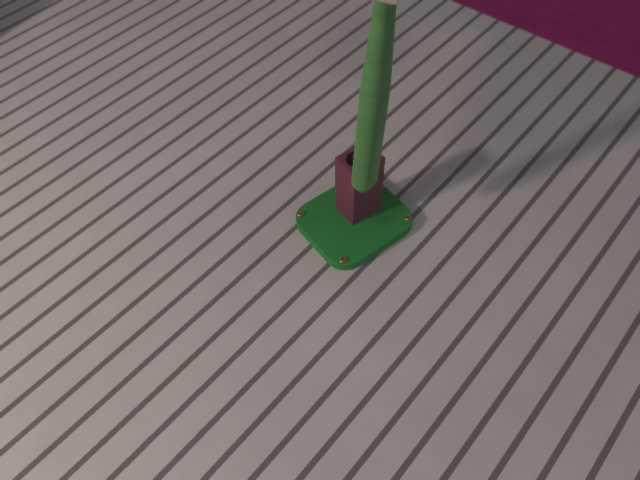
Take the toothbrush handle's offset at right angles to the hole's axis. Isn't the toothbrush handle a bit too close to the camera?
Yes
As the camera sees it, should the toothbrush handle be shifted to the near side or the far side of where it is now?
the far side
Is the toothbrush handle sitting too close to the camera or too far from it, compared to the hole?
Too close
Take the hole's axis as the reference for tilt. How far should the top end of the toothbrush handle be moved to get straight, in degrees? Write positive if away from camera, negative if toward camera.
-4°
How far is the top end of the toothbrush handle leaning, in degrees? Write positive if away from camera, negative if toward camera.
+4°
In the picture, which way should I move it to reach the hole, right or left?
left
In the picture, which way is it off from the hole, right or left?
right
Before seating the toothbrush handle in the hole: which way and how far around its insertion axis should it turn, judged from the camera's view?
clockwise 16°
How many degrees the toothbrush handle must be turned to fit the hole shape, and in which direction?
16° clockwise
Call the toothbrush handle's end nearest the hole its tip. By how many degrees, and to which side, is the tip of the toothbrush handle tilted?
3° to the left
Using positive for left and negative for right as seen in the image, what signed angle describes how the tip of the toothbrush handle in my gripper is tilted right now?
3°
